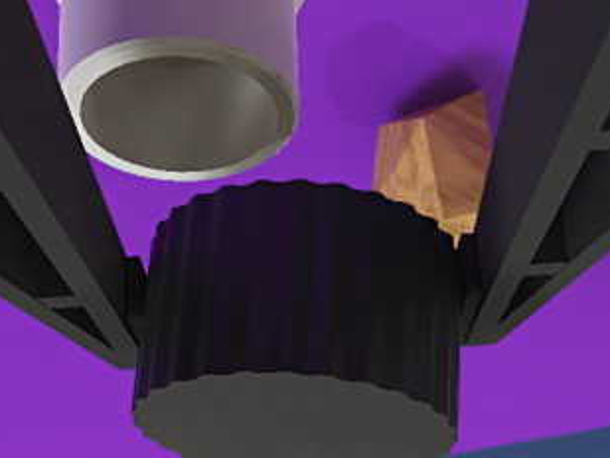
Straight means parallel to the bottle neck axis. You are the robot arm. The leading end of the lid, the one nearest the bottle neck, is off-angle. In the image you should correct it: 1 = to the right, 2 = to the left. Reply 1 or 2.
2
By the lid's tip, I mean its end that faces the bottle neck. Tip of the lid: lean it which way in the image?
Left
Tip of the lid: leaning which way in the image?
Right
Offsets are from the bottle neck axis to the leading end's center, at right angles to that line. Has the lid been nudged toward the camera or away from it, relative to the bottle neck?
Away from it
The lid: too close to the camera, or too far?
Too far
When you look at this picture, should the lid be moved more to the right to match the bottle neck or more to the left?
left
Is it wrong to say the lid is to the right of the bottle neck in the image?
No
